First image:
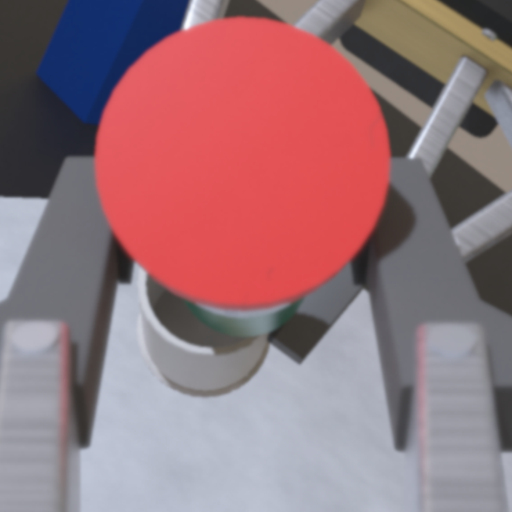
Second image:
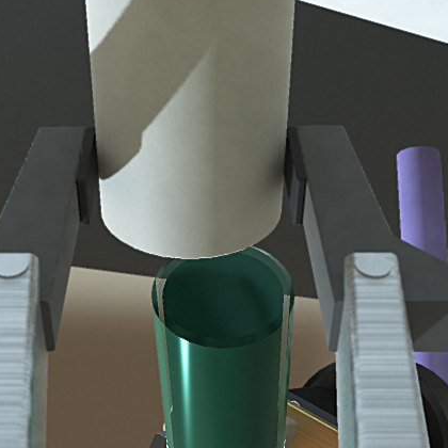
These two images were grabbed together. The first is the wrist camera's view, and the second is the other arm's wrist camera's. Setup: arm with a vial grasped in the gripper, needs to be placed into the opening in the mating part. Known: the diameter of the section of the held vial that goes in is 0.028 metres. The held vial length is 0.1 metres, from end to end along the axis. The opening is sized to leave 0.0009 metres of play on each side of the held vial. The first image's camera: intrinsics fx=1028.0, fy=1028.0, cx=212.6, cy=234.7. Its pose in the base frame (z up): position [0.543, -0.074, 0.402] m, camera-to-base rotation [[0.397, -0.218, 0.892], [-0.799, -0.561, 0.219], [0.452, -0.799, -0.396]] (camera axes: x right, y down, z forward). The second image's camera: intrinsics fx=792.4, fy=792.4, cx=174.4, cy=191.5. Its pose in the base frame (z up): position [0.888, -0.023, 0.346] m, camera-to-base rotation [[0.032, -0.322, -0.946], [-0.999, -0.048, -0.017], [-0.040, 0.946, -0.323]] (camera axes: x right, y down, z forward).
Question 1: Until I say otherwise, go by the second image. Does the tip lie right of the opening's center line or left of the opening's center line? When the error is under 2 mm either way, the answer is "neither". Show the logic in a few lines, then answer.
Tip at (222, 287), opening at (191, 207)
Gap along the axis ≈ 17.2 mm
Pushed straight in, it lands at (224, 213)
Its miss has a component of 32.9 px right
Scale that way ≈ 5.41 px/mm
Offset = 32.9 / 5.41 = 6.1 mm
Answer: Right
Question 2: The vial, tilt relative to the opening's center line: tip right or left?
Left
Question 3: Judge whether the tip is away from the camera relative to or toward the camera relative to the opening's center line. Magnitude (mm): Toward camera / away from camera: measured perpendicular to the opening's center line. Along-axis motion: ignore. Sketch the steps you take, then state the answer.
The second image: tip at (222, 287), opening at (191, 207)
The first image: tip at (243, 270), opening at (211, 283)
Let g be the gap along the axis, d the offset away from the second image's camera, and s the offset to the right in the second image
s ≈ 6.1 mm
In the second image it looks 15.6 mm out along the axis: 0.85 g - 0.53 d + 0.01 s = 15.6
In the first image it looks 3.6 mm out along the axis: 0.27 g - 0.86 d - 0.44 s = 3.6
Solving: g = 17.1 mm, d = -1.9 mm
Answer: Toward, 1.9 mm
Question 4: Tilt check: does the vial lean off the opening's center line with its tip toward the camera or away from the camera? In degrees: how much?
Toward, 10°
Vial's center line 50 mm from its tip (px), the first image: (243, 231)
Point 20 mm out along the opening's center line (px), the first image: (215, 257)
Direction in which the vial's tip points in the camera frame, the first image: [0.03, 0.16, 0.99]
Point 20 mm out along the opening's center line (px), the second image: (191, 292)
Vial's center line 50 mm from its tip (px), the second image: (225, 432)
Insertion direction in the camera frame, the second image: [-0.02, -0.86, -0.51]
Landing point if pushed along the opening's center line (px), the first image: (238, 291)
